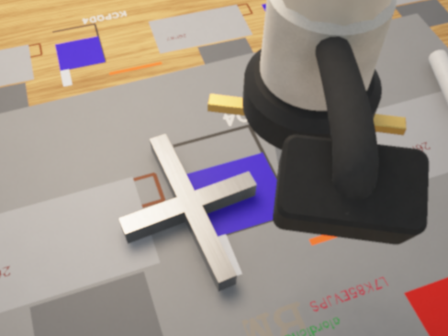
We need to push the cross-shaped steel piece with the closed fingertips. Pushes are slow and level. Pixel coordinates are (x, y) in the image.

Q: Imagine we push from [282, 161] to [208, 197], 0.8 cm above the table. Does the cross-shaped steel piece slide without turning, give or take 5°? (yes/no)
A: yes
